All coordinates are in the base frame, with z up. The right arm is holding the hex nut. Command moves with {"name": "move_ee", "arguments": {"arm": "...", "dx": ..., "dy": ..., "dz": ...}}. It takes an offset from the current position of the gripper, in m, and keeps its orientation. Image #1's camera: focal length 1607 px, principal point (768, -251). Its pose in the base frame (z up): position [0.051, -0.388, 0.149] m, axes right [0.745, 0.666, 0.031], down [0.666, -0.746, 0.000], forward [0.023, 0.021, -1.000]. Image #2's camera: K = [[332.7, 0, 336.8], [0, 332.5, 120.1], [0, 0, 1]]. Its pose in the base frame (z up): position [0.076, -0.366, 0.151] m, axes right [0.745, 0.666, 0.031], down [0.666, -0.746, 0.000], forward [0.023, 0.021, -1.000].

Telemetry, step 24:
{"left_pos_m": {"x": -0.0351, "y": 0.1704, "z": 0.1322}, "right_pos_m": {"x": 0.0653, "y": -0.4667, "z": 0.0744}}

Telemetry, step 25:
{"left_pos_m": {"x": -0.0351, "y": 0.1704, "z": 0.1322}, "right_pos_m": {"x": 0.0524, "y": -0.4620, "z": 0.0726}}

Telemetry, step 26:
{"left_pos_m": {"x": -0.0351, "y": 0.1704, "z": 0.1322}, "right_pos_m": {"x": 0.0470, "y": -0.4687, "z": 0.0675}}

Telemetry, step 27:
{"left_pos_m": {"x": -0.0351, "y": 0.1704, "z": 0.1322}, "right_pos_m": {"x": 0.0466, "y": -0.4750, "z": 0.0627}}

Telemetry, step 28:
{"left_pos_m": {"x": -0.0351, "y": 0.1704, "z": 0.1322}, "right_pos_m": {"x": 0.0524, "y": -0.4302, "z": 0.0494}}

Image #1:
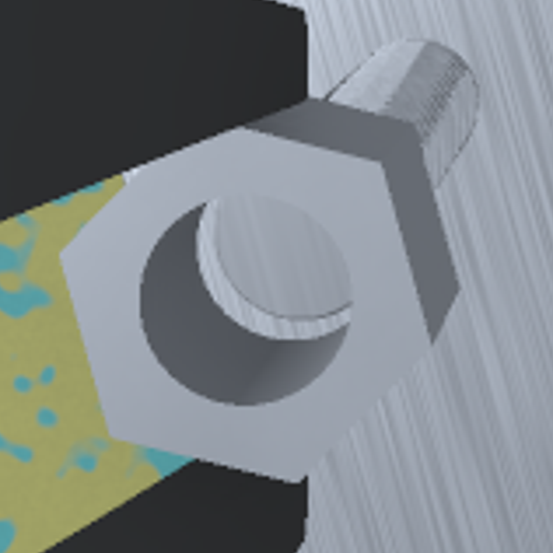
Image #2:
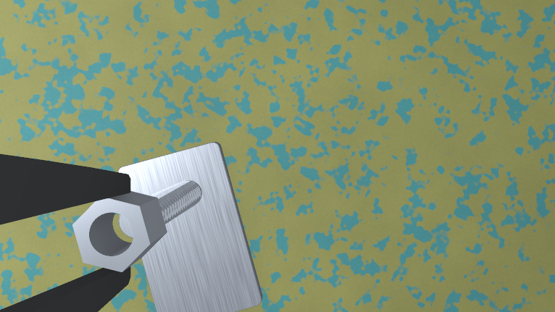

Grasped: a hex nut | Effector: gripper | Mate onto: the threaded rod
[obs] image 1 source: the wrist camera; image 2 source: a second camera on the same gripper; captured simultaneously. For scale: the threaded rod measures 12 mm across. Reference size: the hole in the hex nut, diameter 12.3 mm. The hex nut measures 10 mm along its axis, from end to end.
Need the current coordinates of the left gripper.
{"x": -0.0351, "y": 0.1704, "z": 0.1322}

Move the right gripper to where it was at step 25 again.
{"name": "move_ee", "arguments": {"arm": "right", "dx": 0.0000, "dy": -0.0318, "dz": 0.0232}}
